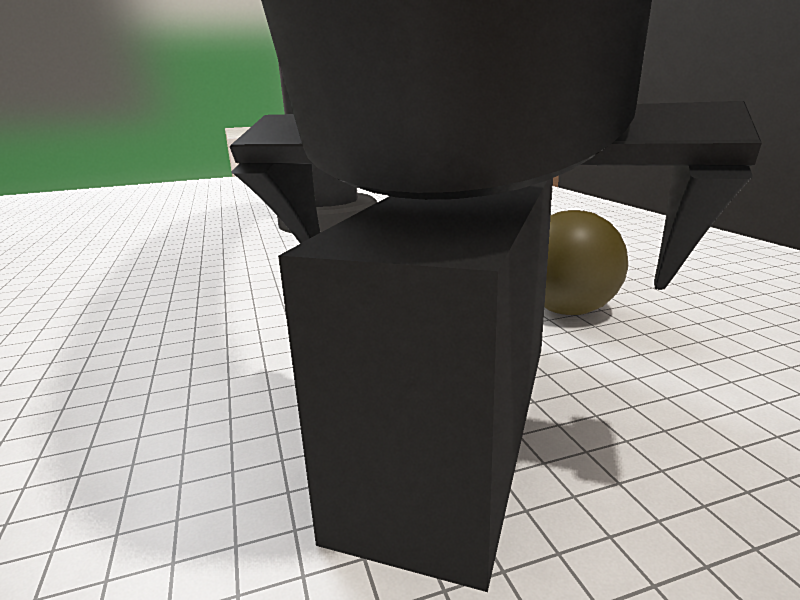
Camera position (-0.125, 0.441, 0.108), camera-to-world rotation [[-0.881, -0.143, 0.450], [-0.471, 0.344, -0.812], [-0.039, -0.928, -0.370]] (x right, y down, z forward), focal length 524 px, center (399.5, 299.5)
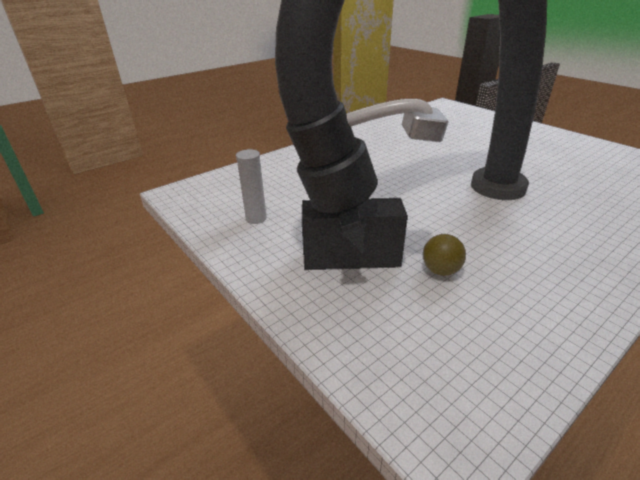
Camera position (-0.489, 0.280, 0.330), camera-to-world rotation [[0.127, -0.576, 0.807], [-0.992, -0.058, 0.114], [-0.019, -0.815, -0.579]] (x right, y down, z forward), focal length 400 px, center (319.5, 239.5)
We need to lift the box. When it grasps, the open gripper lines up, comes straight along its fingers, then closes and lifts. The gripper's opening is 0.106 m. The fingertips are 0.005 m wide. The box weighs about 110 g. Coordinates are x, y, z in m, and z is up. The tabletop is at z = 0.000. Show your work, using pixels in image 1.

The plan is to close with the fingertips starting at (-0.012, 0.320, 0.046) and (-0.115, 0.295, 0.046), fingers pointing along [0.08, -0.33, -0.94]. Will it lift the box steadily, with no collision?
Open fingertips: (278, 299) and (624, 321)
Their height above the table: 0.046 m
Way in: clear.
The fingers overlap it by 0.035 m from their tips.
Width at the pads: 0.046 m
Once gripped, the pads press on it head-on.
Weight: about 110 g
Center of mass: (458, 320)
The pads can hold that.
Answer: Yes.
